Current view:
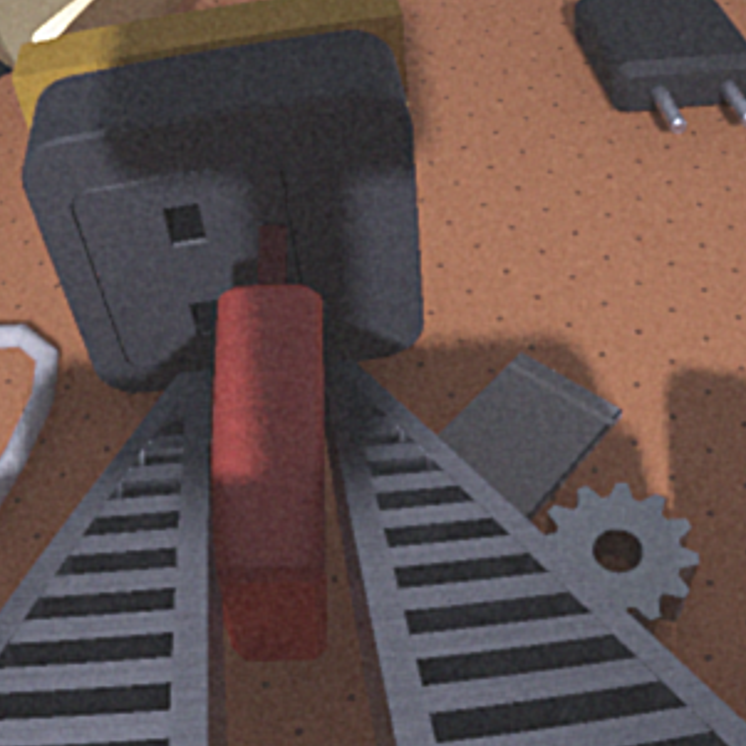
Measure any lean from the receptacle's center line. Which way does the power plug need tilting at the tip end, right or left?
Left
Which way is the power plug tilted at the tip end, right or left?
Right
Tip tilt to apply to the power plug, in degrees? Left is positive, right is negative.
+4°
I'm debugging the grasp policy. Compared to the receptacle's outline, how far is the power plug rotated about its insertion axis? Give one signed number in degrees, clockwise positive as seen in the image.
5°
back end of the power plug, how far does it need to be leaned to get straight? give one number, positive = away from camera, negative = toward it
-12°
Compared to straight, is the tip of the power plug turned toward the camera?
Yes
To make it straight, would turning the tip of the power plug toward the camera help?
No
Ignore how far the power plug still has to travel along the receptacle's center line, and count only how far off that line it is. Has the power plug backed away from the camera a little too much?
No
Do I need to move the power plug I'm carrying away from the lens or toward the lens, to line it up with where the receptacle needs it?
I need to move it away from the lens.
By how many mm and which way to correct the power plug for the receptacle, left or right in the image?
13 mm left
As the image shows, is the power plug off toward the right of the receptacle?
Yes
